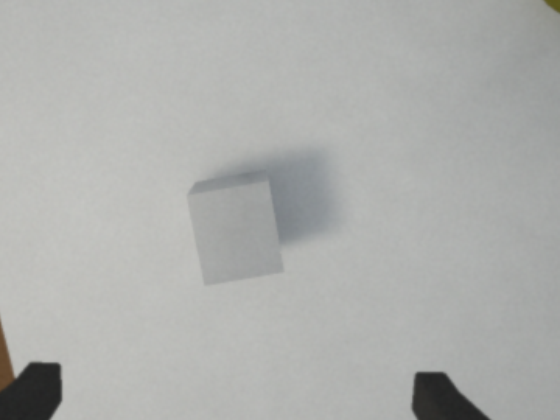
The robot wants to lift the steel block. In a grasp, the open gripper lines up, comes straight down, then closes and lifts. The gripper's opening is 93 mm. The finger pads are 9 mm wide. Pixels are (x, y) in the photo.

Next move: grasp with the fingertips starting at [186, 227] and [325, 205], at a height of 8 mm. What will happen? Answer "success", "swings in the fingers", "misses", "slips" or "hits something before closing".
success
